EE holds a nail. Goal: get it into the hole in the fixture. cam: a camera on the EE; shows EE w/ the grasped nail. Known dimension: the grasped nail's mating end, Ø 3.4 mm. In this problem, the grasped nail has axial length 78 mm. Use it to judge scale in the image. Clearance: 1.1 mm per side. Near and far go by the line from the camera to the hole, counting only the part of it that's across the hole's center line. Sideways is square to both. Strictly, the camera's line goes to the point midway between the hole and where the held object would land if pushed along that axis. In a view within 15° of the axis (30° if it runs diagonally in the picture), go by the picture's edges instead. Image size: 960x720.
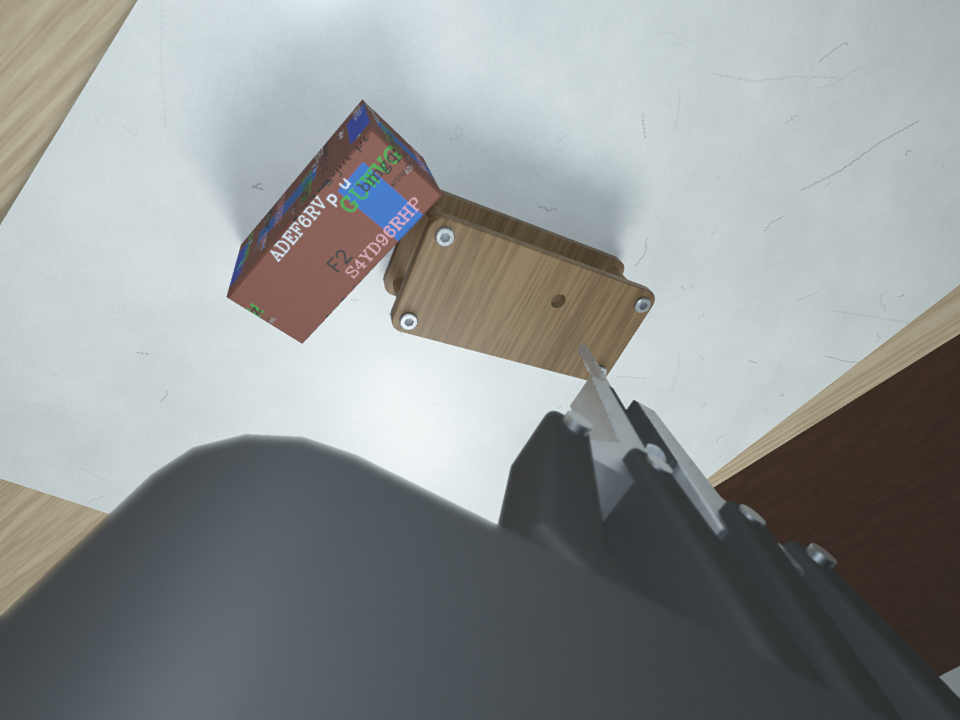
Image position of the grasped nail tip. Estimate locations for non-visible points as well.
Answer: [580, 344]

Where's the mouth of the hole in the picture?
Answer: [558, 301]

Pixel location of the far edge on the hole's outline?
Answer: [561, 306]

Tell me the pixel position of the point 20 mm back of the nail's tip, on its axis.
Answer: [592, 365]

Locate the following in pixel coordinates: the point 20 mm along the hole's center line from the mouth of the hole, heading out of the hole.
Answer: [578, 330]

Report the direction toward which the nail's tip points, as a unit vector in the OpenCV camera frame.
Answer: [0.00, -0.32, 0.95]

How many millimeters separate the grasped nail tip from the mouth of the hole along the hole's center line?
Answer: 22.9 mm

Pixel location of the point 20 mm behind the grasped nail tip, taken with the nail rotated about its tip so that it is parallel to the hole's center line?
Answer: [605, 381]

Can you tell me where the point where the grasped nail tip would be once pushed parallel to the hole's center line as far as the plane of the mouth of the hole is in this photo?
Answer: [556, 310]

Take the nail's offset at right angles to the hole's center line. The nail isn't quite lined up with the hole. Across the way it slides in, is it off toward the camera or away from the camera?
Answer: away

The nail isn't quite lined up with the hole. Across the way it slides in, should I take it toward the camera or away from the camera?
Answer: toward

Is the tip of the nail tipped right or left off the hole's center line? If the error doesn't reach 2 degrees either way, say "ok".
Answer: ok

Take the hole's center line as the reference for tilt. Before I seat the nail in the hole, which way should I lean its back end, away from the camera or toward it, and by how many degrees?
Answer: Away from the camera, by 21 degrees.

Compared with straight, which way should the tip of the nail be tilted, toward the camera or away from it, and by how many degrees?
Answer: Toward the camera, 21°
